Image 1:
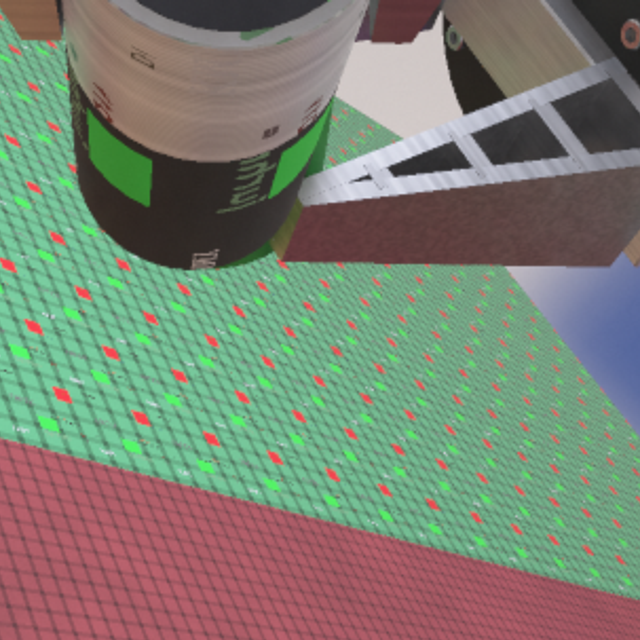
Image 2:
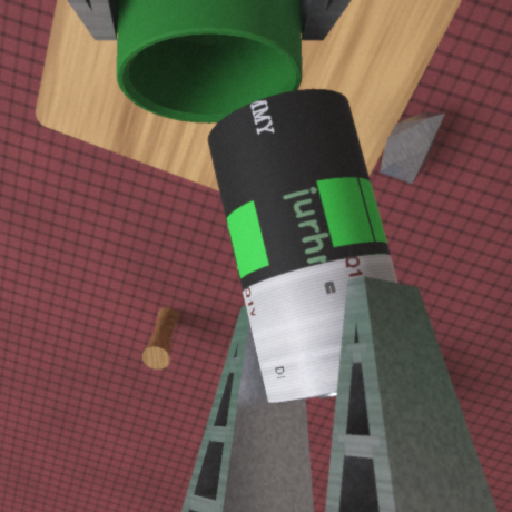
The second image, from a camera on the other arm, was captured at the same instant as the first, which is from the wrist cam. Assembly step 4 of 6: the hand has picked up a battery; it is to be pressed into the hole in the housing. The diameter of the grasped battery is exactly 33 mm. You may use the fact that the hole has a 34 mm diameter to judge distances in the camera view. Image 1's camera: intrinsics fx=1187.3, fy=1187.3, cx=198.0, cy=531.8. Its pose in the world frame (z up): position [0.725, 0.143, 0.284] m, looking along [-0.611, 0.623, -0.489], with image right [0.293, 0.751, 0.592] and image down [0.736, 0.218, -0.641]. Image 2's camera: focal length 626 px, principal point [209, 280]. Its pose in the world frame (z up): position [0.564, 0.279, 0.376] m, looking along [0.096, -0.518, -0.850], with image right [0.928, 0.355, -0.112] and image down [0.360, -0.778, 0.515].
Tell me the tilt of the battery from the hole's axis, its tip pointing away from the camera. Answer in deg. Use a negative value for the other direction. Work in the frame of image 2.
-3
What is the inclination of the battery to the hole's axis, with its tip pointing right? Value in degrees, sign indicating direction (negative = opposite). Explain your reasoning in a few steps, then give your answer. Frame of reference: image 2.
Tip at [277, 123]
50 mm back along its center line: [330, 336]
If it were straight, that would be at [281, 341]
The difference has a component of 50.1 px right
At about 4.67 px/mm, that's 50.1 / 4.67 = 10.7 mm
Its rear end leans asin(10.7 / 50) = 12° that way, so its tip points left
Answer: -12
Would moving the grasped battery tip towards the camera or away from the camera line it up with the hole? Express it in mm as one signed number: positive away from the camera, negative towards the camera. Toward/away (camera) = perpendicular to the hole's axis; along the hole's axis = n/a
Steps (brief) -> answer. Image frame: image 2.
Image 2: tip at [277, 123], hole at [209, 83]
Image 1: tip at [189, 161], hole at [209, 70]
Let g be the gap along the axis, d the offset away from image 2's camera, and s the offset to the right in image 2
s ≈ 14.8 mm
In image 2 it looks 8.7 mm out along the axis: 0.88 g + 0.48 d - 0.03 s = 8.7
In image 1 it looks -2.9 mm across the axis (right is positive): -0.85 d + 0.53 s = -2.9
Solving: g = 3.5 mm, d = 12.6 mm
Answer: -12.6
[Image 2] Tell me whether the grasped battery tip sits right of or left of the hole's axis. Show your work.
Tip at [277, 123], hole at [209, 83]
Gap along the axis ≈ 3.5 mm
Pushed straight in, it lands at [276, 109]
Its miss has a component of 67.2 px right
Scale that way ≈ 4.52 px/mm
Offset = 67.2 / 4.52 = 14.9 mm
Answer: Right
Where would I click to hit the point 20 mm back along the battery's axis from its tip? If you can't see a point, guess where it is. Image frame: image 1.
[198, 94]
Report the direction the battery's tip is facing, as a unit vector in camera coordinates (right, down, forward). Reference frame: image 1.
[-0.07, 0.12, 0.99]
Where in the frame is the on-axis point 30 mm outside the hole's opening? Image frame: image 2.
[209, 219]
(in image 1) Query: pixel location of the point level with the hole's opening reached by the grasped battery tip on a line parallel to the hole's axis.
[189, 176]
